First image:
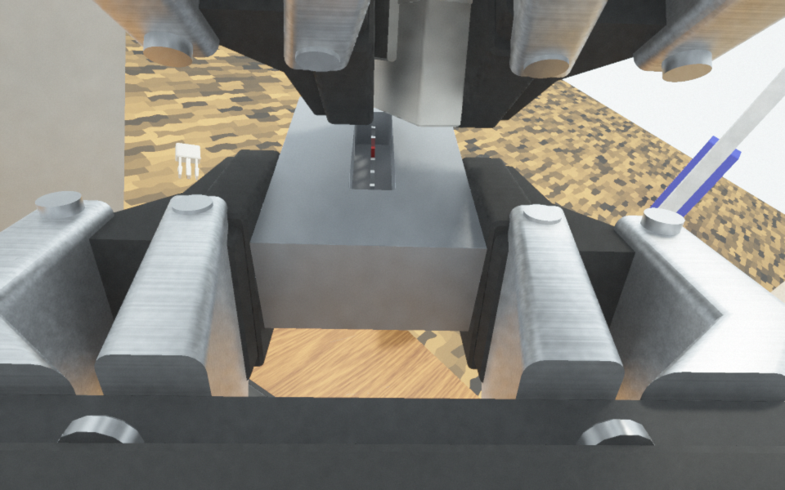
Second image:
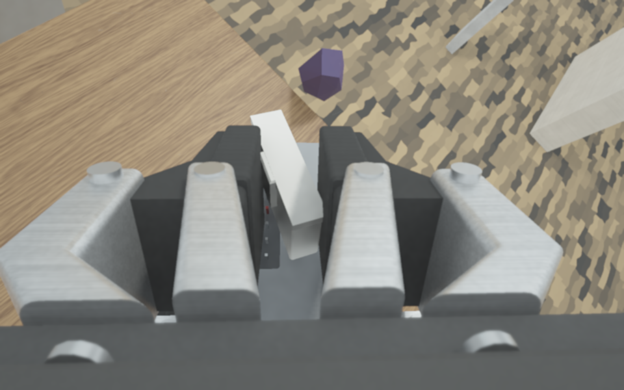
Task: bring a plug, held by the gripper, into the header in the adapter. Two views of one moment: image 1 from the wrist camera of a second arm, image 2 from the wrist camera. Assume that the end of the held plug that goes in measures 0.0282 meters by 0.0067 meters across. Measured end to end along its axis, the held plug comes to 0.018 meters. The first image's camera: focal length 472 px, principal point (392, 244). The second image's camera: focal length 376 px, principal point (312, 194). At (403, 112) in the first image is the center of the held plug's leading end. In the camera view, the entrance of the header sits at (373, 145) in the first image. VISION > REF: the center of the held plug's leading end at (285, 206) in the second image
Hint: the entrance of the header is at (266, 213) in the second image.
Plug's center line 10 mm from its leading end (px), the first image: (407, 47)
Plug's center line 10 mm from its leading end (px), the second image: (285, 182)
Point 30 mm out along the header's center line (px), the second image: (258, 170)
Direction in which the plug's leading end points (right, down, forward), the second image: [-0.07, 0.56, 0.83]
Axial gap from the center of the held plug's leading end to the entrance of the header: 6 mm
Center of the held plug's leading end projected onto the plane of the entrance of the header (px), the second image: (285, 213)
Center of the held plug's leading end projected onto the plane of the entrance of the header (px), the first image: (401, 146)
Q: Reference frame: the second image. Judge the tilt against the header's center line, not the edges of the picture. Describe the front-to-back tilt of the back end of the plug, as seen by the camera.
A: Leaning away from the camera
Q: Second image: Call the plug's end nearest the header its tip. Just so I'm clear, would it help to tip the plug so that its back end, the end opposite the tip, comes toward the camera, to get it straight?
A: Yes
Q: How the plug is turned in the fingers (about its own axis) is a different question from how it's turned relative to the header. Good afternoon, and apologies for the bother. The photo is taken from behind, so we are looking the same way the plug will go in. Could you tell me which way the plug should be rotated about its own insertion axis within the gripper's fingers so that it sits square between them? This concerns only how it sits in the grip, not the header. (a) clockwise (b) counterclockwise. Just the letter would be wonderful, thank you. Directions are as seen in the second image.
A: a
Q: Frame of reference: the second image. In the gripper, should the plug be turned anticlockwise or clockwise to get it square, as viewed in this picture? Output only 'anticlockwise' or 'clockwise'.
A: clockwise
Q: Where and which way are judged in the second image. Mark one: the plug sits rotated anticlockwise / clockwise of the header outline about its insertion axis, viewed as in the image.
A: anticlockwise
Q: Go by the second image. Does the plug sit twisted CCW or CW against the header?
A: It sits twisted 18° CCW.
